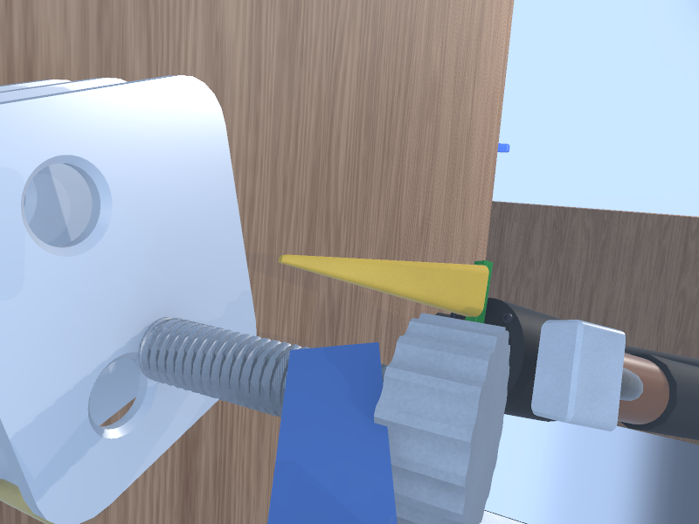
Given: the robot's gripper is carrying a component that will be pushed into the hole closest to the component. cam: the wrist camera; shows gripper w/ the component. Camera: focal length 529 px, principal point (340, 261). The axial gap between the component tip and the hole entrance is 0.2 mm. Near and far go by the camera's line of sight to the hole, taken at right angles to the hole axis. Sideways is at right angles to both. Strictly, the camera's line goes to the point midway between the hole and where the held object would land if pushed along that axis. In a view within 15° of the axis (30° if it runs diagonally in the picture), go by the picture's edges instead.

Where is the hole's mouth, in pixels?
(125, 394)
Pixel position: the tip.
(161, 347)
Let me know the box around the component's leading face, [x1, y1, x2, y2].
[138, 318, 182, 377]
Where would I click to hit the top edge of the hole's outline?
(138, 359)
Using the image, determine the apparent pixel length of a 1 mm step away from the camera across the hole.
2.5
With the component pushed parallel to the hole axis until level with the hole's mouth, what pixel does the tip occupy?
(161, 347)
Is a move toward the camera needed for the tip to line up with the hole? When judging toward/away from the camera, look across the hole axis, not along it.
yes
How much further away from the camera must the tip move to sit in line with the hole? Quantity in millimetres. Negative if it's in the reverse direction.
-7.0
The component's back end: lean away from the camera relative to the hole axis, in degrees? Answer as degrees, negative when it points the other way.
0
